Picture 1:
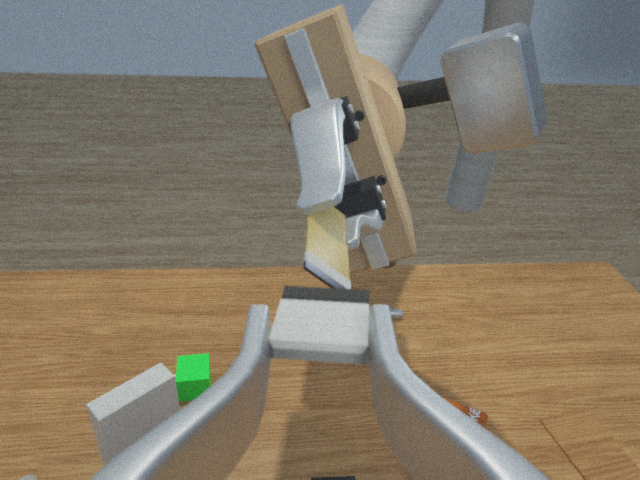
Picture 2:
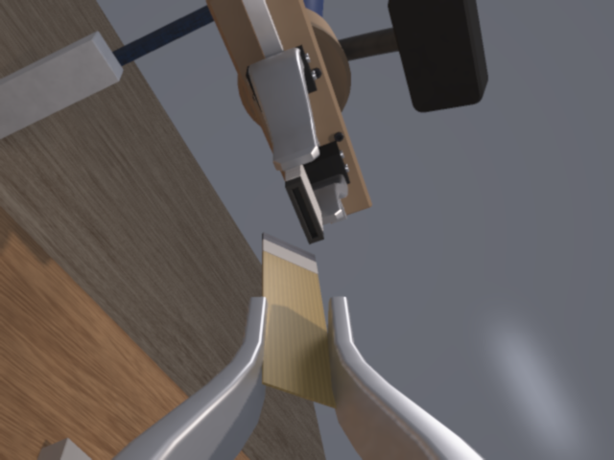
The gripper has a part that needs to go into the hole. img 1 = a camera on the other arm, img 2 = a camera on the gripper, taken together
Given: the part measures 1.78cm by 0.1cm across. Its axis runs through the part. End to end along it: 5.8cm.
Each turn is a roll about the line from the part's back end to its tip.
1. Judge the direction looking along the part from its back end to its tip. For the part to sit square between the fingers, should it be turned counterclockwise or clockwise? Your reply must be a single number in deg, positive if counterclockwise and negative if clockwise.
30
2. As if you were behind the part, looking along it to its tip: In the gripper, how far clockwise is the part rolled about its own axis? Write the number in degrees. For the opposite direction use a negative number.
30
